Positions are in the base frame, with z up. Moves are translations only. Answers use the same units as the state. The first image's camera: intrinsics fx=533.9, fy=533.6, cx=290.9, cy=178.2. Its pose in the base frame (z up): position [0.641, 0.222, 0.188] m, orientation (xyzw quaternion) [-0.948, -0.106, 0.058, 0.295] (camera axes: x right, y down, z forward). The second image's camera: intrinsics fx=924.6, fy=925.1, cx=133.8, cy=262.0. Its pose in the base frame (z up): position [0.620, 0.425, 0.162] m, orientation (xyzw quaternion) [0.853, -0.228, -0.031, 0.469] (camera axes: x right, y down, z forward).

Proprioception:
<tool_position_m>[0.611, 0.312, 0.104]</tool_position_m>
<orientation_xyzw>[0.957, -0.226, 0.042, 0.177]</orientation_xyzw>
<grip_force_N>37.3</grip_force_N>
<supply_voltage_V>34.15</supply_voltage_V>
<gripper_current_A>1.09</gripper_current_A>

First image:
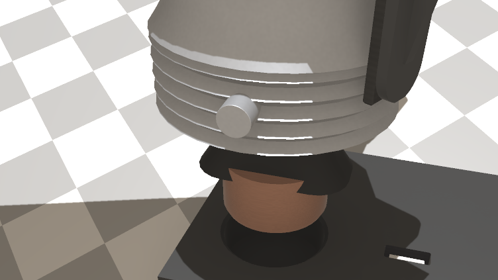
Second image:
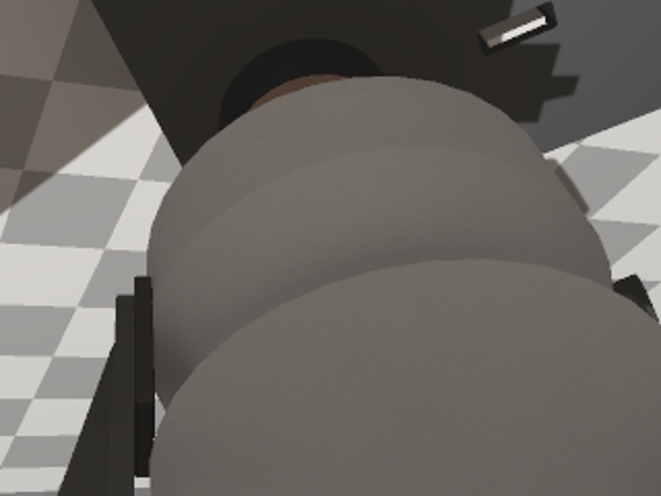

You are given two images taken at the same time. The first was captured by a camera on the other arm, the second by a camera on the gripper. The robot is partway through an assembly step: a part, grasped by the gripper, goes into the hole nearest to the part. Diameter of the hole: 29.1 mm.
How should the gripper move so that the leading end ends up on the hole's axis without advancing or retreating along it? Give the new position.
[0.611, 0.312, 0.104]
